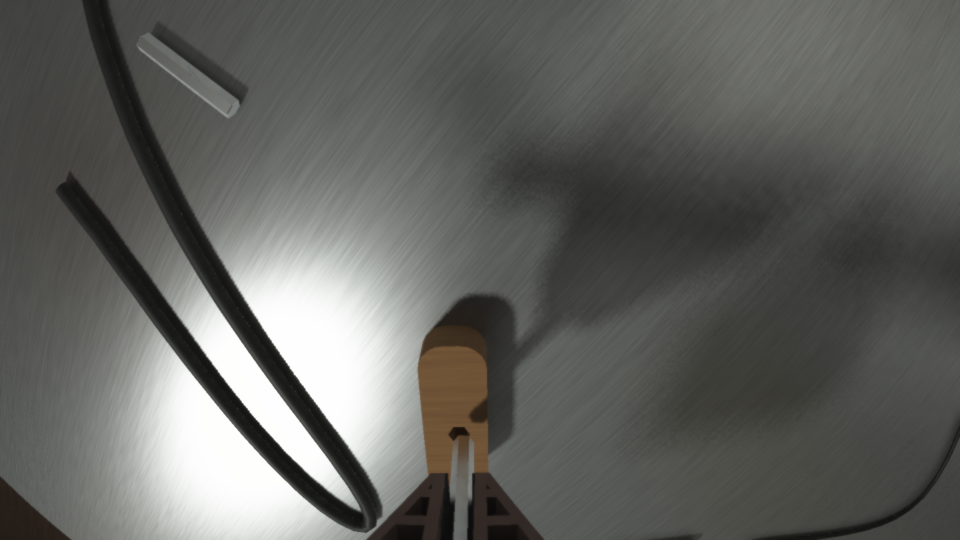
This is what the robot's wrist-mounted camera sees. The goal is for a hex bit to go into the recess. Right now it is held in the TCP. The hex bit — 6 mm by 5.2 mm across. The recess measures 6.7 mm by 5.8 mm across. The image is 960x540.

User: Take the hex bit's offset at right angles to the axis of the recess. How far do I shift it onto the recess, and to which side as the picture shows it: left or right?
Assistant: 1.4 mm to the left
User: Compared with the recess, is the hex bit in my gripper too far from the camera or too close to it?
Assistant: It's too close to the camera.
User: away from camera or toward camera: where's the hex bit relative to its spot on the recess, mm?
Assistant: toward camera, 2.4 mm
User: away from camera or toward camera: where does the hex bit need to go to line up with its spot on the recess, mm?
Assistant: away from camera, 2.4 mm
